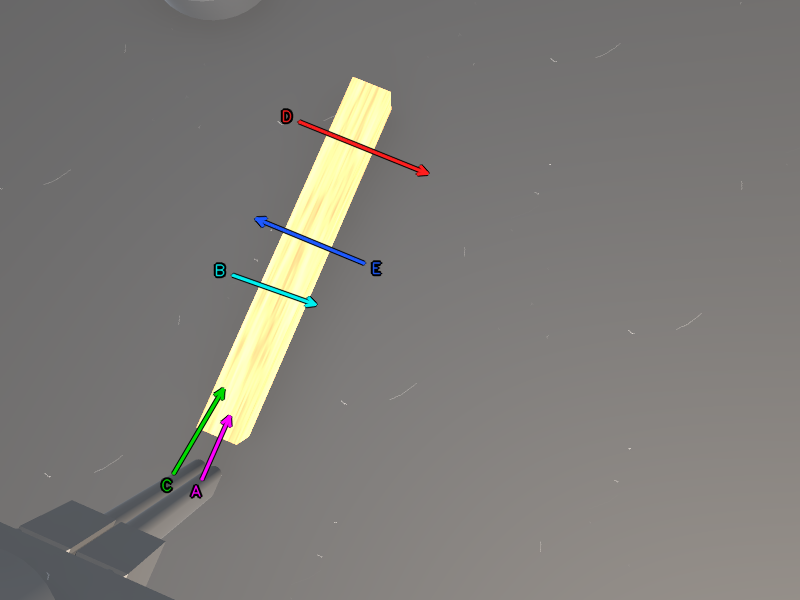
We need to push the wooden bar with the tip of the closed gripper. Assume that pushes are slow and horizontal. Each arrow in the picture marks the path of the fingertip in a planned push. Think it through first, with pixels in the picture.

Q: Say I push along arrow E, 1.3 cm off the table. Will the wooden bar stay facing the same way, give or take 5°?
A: Center of mass: (300, 257)
Path: (363, 263) to (256, 219)
Looking along the push, its line passes 1.1 cm right of the center of mass.
Pushing on the right turns it counterclockwise.
Answer: No
